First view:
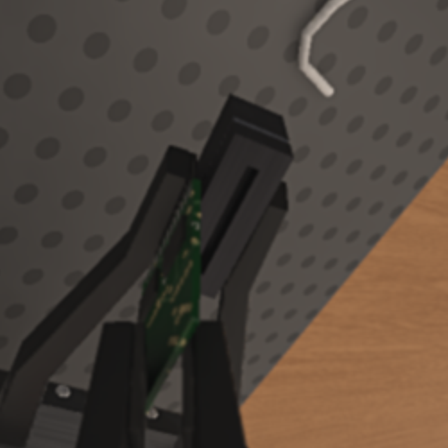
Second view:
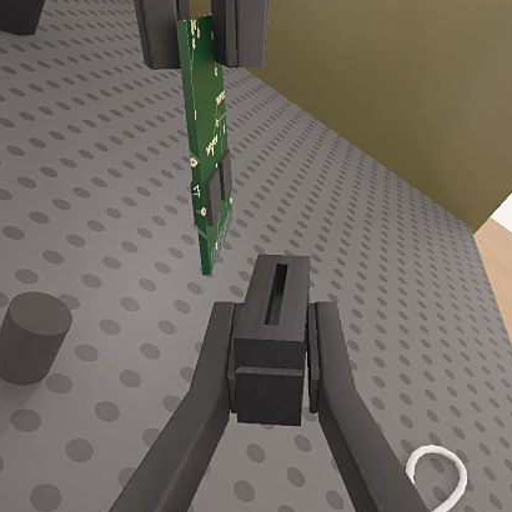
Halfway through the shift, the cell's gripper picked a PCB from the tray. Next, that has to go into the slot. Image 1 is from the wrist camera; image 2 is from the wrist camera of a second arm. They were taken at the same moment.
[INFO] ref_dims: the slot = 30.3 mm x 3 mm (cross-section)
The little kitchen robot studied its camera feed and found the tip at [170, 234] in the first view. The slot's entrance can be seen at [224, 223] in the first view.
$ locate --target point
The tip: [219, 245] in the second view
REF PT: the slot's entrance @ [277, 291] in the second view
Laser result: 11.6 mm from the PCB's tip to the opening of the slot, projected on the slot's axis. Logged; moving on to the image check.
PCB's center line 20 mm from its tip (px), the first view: [167, 290]
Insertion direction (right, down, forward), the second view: [-0.01, 0.87, 0.49]
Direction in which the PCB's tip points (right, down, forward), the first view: [0.01, -0.65, 0.76]

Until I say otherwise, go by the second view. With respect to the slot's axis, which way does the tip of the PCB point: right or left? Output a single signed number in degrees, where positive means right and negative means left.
1.4

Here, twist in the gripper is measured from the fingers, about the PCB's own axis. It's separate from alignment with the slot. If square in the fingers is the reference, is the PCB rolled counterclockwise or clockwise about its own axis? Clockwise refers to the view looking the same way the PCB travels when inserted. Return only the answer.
Clockwise
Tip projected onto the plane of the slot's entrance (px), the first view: [170, 207]

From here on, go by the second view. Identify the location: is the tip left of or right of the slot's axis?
Left

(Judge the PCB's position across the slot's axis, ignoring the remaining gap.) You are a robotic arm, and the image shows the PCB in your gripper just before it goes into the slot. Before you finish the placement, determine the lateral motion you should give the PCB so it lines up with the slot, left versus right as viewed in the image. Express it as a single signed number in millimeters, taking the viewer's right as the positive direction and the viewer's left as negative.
+13 mm
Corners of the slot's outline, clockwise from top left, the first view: [247, 165], [259, 170], [203, 275], [192, 271]
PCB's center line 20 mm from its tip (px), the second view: [211, 156]
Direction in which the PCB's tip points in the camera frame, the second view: [0.01, 0.86, 0.51]

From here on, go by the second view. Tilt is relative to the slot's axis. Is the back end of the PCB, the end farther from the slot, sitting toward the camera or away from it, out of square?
Toward the camera

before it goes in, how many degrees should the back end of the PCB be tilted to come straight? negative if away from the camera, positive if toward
-1.6°
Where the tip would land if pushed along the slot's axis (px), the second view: [221, 290]
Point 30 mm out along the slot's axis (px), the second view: [277, 163]
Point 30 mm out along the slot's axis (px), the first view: [232, 300]
